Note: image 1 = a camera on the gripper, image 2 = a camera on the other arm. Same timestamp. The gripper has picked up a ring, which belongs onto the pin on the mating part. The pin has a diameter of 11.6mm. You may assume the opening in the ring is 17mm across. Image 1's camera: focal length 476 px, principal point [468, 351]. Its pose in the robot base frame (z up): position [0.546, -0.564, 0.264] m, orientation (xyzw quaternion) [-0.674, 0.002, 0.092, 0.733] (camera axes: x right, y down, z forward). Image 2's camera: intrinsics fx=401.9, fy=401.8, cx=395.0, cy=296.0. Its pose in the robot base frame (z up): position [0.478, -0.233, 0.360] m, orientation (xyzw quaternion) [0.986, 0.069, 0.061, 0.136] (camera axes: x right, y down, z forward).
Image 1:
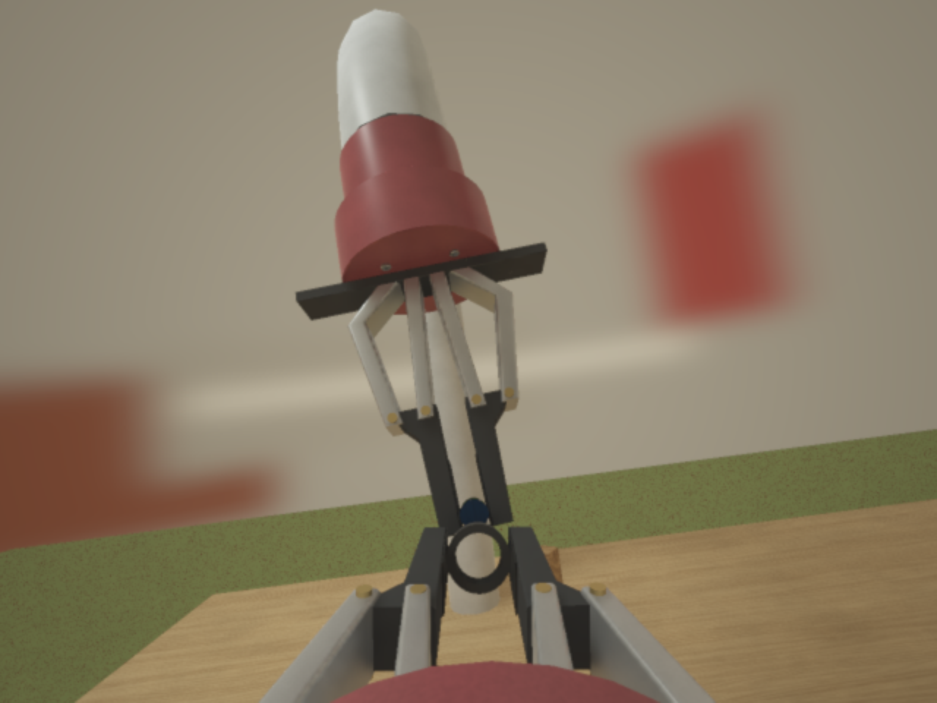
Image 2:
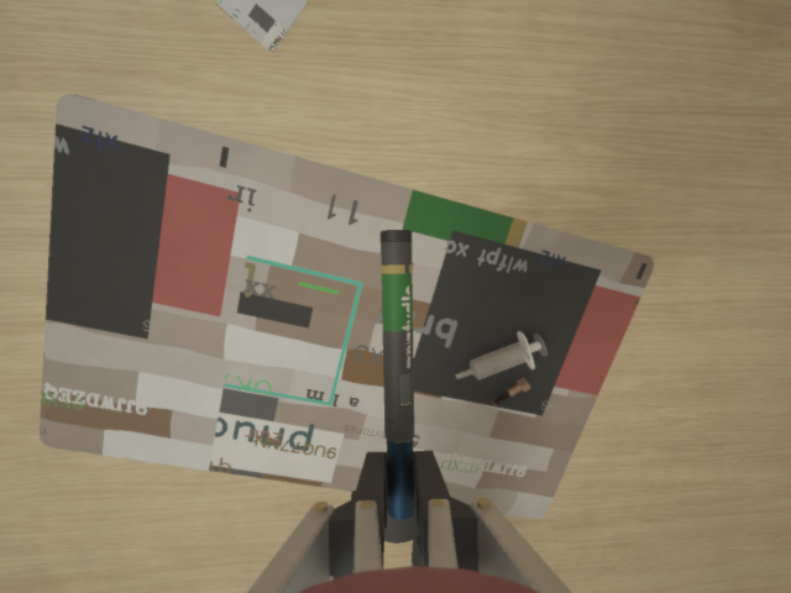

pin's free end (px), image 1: [474, 514]
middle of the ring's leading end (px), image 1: [478, 553]
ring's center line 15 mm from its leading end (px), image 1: [478, 558]
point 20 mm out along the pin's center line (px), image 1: [474, 516]
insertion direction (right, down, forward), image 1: [0.01, 0.29, 0.96]
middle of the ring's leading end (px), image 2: [396, 496]
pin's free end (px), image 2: [401, 511]
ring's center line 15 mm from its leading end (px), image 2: [397, 526]
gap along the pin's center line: 2 mm
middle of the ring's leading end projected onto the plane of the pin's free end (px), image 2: [396, 493]
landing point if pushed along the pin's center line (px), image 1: [478, 553]
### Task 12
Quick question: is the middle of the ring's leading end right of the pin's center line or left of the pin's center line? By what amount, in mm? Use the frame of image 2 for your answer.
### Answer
left, 2 mm
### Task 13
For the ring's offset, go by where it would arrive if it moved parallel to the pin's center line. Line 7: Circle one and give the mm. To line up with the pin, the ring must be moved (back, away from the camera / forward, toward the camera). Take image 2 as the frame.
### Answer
Forward, toward the camera, 14 mm
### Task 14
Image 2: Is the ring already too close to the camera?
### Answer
No
